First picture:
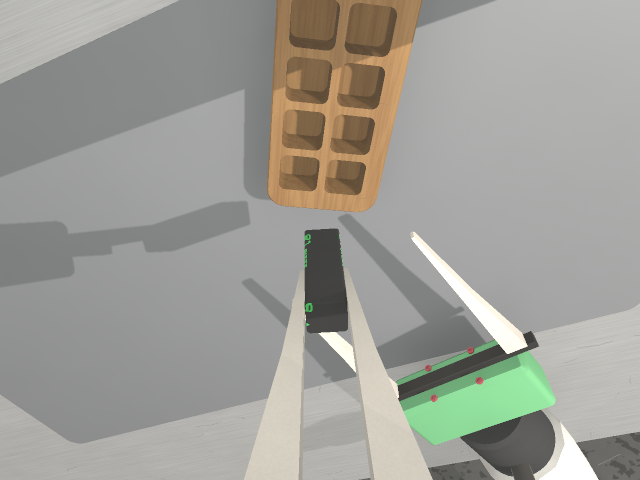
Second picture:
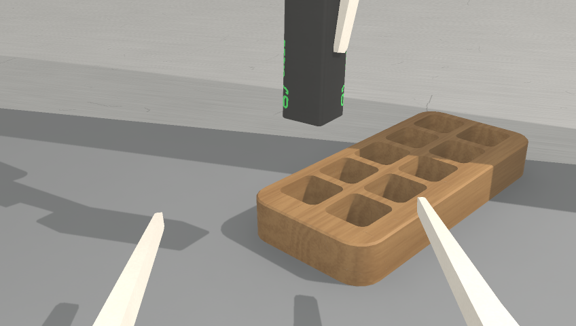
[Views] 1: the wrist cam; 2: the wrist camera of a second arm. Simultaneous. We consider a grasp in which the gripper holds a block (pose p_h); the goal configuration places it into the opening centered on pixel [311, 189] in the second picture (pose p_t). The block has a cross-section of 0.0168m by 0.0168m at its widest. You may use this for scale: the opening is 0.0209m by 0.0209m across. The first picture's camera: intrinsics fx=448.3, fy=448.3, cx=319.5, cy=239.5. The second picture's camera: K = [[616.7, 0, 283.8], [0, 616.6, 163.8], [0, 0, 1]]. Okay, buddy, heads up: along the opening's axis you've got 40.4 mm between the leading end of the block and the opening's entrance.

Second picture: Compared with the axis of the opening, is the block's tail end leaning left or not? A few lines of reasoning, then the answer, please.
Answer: Leading end at (312, 116)
30 mm back along its center line: (316, 33)
If it were straight, that would be at (312, 34)
The difference has a component of 3.1 px right
At about 2.91 px/mm, that's 3.1 / 2.91 = 1.1 mm
Its tail end leans asin(1.1 / 30) = 2° that way, so its leading end points left
Final answer: No

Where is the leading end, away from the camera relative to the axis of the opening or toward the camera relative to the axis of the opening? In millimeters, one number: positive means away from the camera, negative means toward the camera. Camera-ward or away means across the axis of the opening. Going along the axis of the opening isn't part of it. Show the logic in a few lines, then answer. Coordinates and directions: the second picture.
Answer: The second picture: leading end at (312, 116), opening at (311, 189)
The first picture: leading end at (322, 242), opening at (299, 173)
Let g be the gap along the axis, d the offset away from the second picture's camera, and s the offset to the right in the second picture
s ≈ 0.5 mm
In the second picture it looks 26.6 mm out along the axis: 0.88 g + 0.47 d = 26.6
In the first picture it looks 33.0 mm out along the axis: 0.5 g - 0.68 d - 0.54 s = 33.0
Solving: g = 40.5 mm, d = -19.2 mm
Final answer: -19.2

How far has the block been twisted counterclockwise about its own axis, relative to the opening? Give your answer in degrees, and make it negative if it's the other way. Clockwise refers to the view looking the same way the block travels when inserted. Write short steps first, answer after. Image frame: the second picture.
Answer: Across its leading end, its midline runs from (294, 112) to (331, 120)
Matched to the opening, that would run from (296, 111) to (329, 121)
So it's rolled about 10° counterclockwise
Final answer: +10

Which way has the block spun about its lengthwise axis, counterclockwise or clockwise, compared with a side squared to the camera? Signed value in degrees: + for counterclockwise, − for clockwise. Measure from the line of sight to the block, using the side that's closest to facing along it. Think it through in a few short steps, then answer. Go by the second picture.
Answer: Across its leading end, its midline runs from (294, 112) to (331, 120)
Square to the camera, that would run from (290, 115) to (334, 117)
So it's rolled about 32° clockwise
Final answer: -32
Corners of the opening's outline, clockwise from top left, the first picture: (280, 154), (320, 158), (316, 191), (278, 188)
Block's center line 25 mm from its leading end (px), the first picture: (324, 275)
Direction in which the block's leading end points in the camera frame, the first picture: [-0.03, -0.58, 0.81]
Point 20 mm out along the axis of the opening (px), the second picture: (311, 145)
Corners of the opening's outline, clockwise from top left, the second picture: (276, 190), (309, 173), (346, 188), (313, 206)
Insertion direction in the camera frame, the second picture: [0.02, 0.90, 0.43]
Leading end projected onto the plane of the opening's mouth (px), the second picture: (312, 212)
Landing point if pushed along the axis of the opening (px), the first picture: (320, 197)

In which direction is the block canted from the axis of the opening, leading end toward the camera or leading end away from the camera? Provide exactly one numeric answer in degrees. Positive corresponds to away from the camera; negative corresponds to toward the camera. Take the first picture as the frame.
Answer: +3
